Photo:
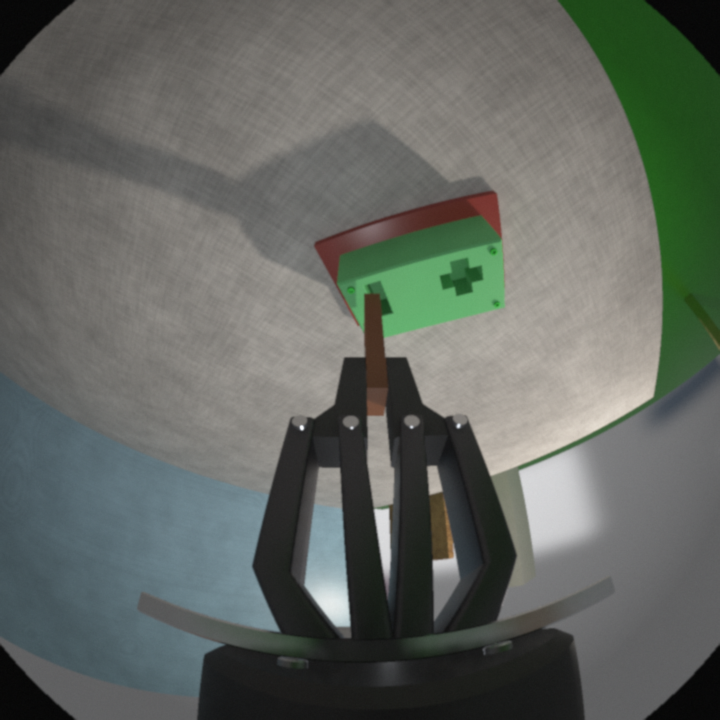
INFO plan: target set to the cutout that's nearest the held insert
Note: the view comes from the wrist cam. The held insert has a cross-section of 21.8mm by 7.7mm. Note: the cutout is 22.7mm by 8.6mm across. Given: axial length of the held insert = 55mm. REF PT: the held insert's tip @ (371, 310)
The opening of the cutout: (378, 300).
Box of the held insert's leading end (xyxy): [363, 293, 379, 325]
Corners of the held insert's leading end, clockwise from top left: (364, 293), (379, 293), (377, 325), (363, 325)
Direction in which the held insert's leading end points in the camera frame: [-0.01, -0.78, 0.63]
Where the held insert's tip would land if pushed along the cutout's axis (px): (370, 302)
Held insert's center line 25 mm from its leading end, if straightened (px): (373, 345)
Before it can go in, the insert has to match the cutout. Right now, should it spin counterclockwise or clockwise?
counterclockwise
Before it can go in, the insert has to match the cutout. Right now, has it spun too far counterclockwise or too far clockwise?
clockwise
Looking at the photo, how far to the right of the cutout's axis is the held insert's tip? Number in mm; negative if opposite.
-4.3
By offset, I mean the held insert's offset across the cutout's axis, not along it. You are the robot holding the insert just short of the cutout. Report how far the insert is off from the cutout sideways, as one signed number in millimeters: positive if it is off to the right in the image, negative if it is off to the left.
-4.3 mm
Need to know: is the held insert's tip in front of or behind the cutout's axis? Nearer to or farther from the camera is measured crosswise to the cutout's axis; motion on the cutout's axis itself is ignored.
Behind
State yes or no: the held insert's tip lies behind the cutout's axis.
Yes
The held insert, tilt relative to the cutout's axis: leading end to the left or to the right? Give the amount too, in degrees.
0.2° left
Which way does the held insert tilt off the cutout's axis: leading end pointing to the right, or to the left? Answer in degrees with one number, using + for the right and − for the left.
-0.2
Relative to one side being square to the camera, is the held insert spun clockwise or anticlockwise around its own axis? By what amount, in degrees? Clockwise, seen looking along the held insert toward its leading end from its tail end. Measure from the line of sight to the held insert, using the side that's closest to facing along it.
4.0° clockwise
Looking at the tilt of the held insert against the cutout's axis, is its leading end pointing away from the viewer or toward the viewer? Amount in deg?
0.7° toward
